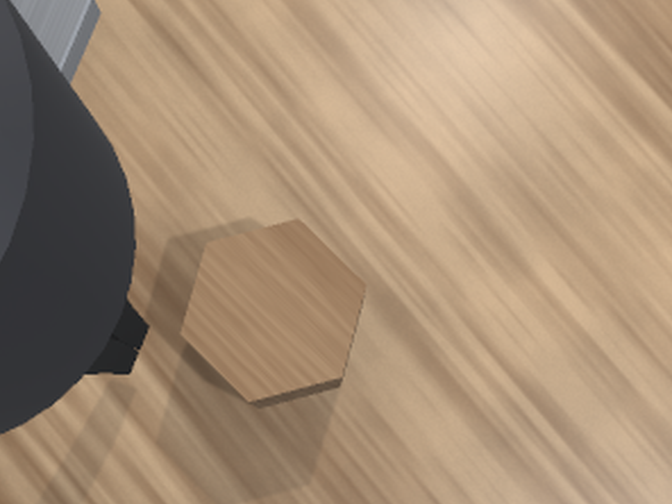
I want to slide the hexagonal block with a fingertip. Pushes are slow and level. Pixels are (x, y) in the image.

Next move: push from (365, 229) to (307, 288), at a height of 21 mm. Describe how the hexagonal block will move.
It slides along with almost no turn.
